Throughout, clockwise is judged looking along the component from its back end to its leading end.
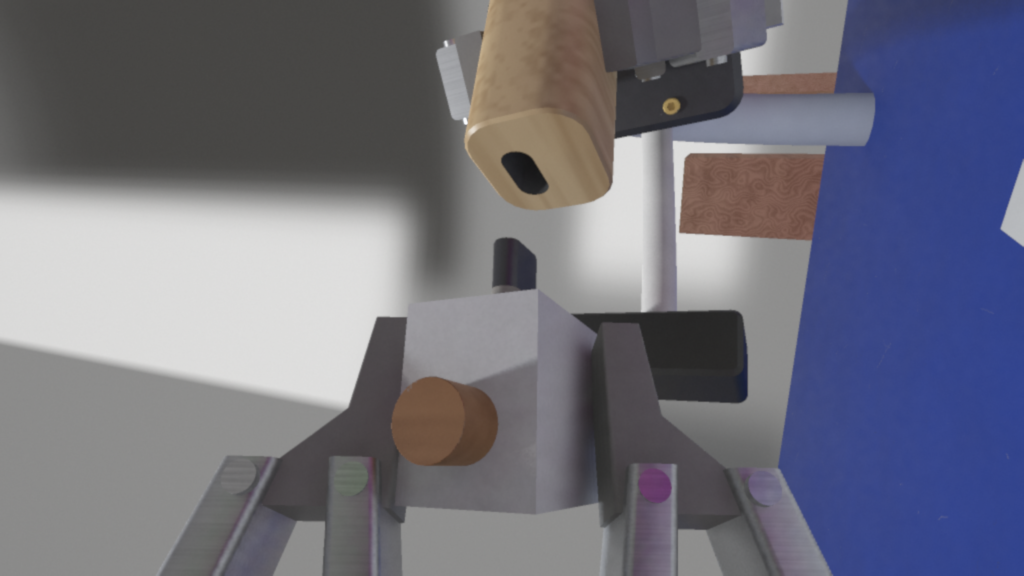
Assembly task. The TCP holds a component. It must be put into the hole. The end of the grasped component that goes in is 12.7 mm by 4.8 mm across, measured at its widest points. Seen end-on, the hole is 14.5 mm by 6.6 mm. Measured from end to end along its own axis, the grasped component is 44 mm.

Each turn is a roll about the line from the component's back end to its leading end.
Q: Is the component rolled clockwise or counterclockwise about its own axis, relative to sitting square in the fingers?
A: Counterclockwise
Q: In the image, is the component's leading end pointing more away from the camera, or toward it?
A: Away
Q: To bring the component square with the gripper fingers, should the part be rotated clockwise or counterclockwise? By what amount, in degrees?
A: Clockwise, 25 degrees
